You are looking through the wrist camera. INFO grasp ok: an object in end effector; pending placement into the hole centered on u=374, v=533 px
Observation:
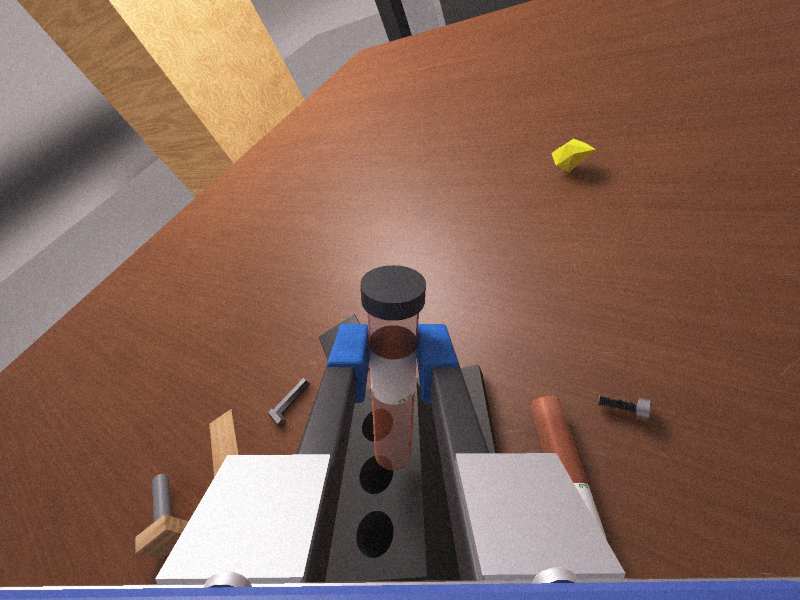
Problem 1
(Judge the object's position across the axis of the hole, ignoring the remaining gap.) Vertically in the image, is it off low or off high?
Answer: High
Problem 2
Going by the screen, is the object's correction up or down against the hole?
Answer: The correction is down on the screen.
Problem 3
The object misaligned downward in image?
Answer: No
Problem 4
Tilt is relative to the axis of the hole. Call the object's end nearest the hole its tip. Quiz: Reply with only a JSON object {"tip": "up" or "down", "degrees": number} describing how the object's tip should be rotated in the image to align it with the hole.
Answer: {"tip": "up", "degrees": 10}
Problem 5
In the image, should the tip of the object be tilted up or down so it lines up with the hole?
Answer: up
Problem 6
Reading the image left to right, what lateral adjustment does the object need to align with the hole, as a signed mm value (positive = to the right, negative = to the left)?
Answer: -12.9 mm
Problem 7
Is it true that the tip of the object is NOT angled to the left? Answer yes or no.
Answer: no
